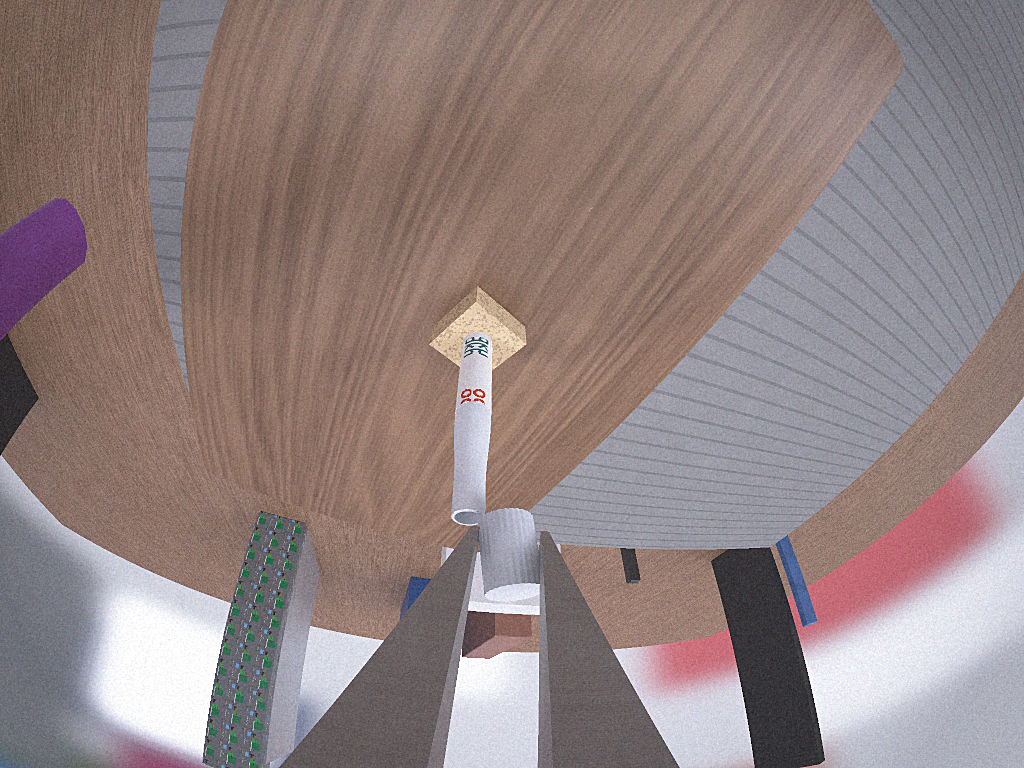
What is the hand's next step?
Tilt the held piece's back end 6° left, pivoting on its leading end. Shift the held piece 12.1 mm left and 4.2 mm to the far side. Then push it straight on.
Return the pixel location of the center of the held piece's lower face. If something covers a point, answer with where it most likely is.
(505, 521)
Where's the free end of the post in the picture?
(468, 518)
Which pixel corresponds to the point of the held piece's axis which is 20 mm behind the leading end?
(513, 579)
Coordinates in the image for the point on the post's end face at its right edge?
(485, 518)
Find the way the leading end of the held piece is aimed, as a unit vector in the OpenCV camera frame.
[-0.13, -0.68, 0.72]
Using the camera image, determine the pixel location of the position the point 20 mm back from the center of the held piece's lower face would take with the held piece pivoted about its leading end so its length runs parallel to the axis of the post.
(506, 579)
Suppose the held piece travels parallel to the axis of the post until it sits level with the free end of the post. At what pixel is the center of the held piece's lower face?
(505, 512)
